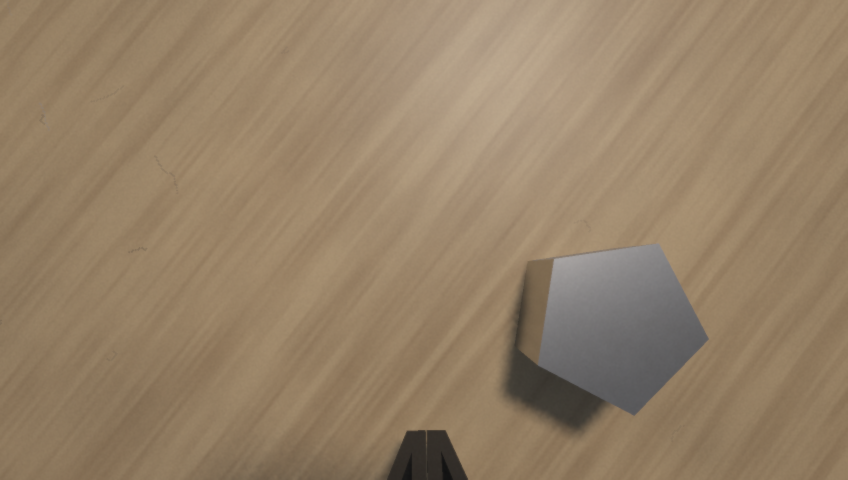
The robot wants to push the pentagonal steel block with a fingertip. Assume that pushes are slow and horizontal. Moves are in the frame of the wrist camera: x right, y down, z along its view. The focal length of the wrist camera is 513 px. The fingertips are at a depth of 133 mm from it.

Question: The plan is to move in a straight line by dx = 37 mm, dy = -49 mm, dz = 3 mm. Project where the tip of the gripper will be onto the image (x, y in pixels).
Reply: (565, 266)

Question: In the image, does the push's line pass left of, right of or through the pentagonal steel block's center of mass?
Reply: Left of it

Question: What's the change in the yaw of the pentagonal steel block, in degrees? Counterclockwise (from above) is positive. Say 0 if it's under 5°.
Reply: -51
